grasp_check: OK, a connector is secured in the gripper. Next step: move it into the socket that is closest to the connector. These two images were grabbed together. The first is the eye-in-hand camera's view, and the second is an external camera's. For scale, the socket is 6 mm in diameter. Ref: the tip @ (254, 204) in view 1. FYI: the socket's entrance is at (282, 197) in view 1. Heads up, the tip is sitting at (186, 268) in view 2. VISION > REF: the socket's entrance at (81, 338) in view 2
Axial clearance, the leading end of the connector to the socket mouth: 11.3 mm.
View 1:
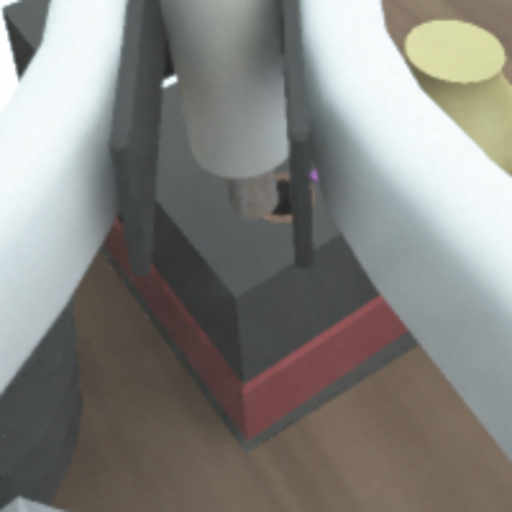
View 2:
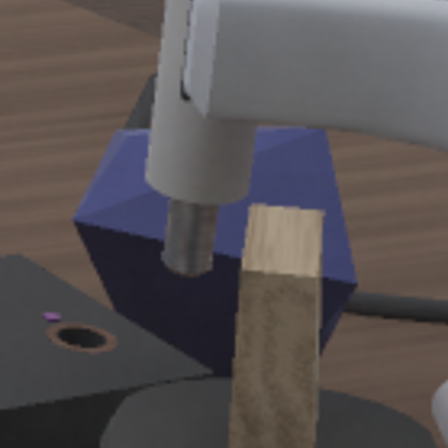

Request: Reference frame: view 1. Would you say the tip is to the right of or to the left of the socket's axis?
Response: Left

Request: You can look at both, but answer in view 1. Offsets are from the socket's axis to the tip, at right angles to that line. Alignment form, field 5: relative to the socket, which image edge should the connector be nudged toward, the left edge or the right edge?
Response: Right edge

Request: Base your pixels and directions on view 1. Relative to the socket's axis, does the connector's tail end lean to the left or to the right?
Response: Left

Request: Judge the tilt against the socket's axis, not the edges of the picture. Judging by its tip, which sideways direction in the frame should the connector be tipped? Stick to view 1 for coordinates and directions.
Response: Left

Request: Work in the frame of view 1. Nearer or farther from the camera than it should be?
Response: nearer
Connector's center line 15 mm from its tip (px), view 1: (238, 110)
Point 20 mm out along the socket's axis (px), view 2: (98, 179)
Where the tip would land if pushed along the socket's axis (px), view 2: (175, 358)
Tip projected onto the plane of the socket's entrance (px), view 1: (259, 267)
